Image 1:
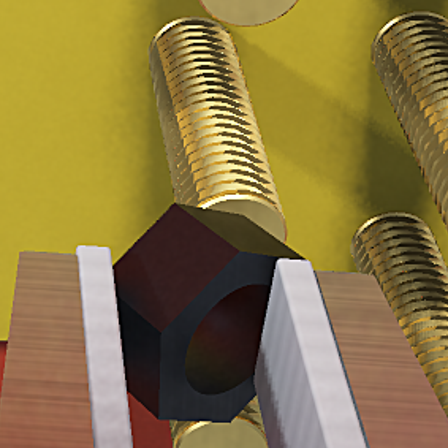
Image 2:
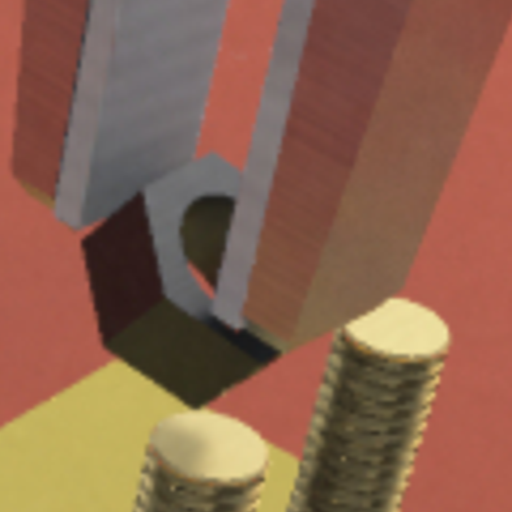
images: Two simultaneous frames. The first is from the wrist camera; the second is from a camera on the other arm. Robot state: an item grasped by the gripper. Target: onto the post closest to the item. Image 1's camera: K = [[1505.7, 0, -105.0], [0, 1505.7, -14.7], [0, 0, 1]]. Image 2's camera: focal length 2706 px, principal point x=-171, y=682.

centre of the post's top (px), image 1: x=235, y=238
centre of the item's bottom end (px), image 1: x=169, y=286
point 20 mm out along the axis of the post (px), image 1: x=281, y=433
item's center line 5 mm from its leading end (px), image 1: x=216, y=325
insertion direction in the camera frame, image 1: [0.06, -0.47, 0.88]
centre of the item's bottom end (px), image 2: x=169, y=308
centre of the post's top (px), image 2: x=210, y=445
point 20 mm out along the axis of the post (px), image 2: x=277, y=167
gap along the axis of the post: 0.69 cm
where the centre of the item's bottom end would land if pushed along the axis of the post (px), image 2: x=149, y=399
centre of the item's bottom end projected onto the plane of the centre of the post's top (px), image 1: x=159, y=227

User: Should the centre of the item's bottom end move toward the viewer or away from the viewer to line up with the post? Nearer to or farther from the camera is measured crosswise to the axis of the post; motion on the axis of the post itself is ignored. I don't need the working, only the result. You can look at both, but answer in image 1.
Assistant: away

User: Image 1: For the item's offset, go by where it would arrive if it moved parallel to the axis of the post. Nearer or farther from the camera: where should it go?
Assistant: farther

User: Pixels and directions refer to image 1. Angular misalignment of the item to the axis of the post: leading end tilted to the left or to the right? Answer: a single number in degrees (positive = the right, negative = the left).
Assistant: -33.1

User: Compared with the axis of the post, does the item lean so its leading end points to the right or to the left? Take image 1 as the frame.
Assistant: left

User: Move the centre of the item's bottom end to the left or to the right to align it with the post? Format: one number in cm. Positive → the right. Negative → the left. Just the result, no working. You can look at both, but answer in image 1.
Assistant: +0.53

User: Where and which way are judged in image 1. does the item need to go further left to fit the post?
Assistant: no

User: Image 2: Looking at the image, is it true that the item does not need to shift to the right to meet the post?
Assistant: No

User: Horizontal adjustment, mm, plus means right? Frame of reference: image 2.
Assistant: 4.4 mm

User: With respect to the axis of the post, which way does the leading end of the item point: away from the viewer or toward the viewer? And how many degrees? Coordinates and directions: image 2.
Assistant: away, 17.6 deg

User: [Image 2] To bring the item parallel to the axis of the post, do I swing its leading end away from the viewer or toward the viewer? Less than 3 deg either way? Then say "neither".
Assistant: toward
